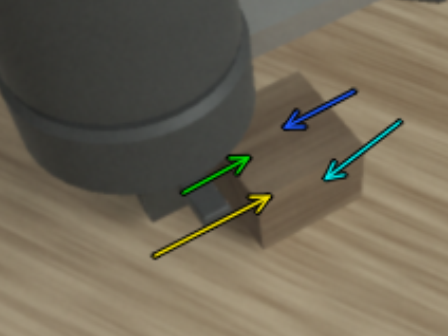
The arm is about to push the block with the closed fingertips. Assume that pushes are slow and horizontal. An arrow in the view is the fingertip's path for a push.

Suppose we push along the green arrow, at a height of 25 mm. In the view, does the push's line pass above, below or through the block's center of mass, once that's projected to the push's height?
Through it

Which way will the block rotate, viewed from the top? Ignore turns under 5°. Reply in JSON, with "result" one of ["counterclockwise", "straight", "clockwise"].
{"result": "straight"}
